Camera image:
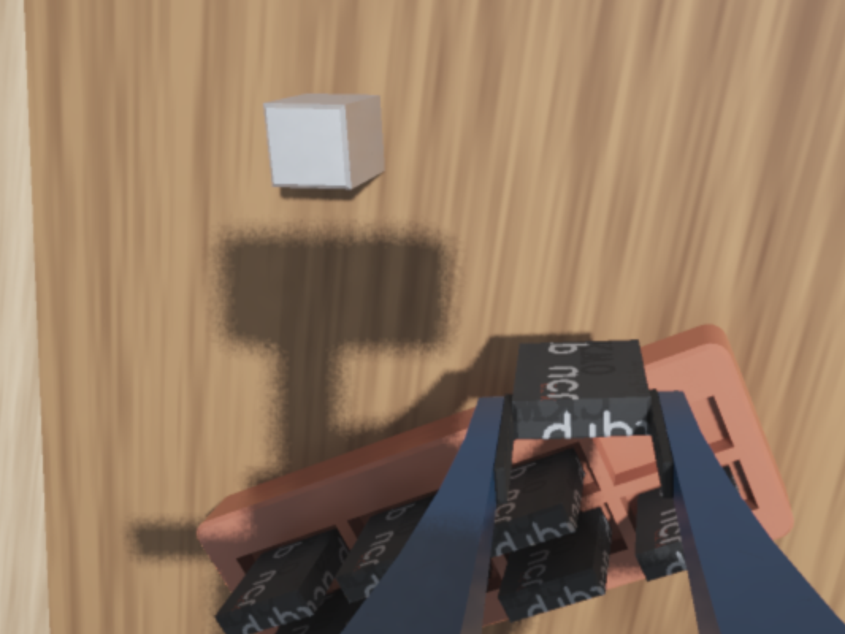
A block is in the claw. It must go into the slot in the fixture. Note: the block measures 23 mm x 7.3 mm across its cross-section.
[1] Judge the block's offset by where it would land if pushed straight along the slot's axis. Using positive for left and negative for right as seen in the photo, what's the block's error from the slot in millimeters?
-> +19.2 mm
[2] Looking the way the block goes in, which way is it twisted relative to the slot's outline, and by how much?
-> Clockwise, 21°
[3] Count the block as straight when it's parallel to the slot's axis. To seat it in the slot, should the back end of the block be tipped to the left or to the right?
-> left
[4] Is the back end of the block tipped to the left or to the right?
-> right
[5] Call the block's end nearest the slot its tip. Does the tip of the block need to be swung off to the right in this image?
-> Yes.
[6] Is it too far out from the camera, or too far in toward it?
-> Too far in toward the camera, 27.4 mm.
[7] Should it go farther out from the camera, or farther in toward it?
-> Farther out from the camera, 27.4 mm.
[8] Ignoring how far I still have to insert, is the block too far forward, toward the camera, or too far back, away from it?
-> It's too far forward.
